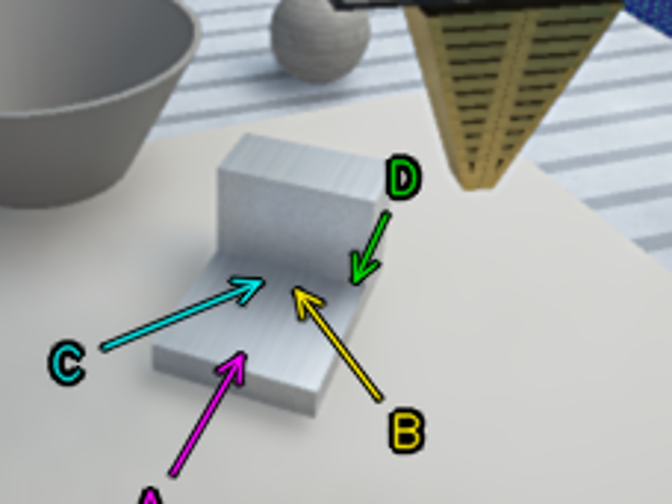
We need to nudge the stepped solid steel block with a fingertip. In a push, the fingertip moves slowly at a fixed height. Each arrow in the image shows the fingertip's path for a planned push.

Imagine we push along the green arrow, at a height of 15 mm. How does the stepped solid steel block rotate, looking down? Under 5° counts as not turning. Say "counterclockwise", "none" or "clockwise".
clockwise
